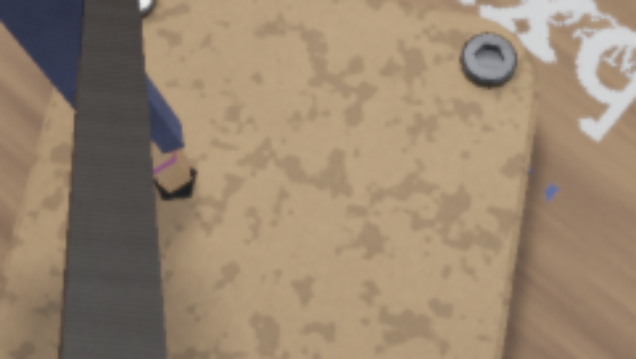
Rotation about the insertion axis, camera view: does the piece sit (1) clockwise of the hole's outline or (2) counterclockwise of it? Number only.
2
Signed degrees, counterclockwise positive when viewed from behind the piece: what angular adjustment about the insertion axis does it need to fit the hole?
-22
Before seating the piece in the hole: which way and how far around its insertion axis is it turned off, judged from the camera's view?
counterclockwise 22°
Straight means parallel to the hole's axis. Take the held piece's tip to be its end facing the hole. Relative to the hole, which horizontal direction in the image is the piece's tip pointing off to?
Right
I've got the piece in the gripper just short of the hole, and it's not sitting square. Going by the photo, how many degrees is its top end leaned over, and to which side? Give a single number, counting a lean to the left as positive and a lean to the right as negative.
15°
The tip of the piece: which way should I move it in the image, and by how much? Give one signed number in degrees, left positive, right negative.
15°
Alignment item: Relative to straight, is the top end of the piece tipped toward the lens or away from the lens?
The top end is tipped 10° away from the lens.
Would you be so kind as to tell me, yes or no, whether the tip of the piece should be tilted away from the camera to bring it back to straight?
Yes
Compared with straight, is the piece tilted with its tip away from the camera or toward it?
It's tilted with its tip toward the camera.
